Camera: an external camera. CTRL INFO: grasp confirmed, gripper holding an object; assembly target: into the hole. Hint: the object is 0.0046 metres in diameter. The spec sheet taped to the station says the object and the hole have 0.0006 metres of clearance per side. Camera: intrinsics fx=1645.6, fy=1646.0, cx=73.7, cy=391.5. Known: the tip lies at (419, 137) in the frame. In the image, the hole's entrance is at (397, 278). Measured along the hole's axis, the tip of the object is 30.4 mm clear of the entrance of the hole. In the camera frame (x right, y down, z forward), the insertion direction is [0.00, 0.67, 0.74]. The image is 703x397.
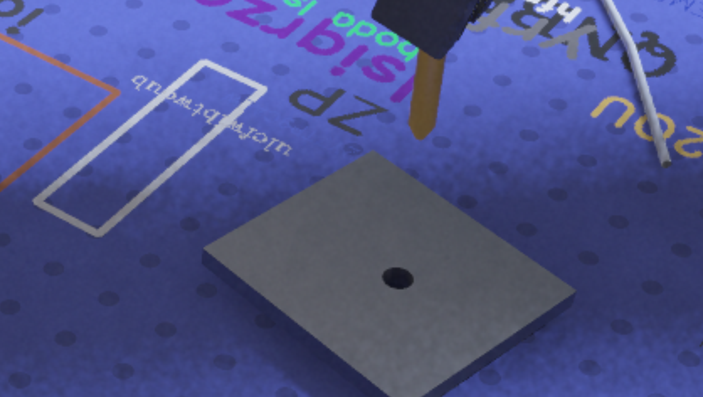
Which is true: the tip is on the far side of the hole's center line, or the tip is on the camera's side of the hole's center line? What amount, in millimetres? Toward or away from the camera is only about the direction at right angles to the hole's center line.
Far side, 2.4 mm

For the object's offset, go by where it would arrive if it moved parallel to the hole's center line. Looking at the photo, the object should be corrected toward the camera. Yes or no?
Yes

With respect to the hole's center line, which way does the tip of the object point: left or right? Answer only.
Right

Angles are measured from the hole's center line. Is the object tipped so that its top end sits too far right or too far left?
left

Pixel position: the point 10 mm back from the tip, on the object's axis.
(427, 87)

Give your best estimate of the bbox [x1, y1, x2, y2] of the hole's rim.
[382, 267, 413, 289]

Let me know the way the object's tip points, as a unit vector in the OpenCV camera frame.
[0.03, 0.71, 0.71]

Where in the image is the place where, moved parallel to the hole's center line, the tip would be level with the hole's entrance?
(393, 268)

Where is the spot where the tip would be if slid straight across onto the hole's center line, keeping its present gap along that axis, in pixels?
(425, 147)

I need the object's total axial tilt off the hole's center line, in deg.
3.5°
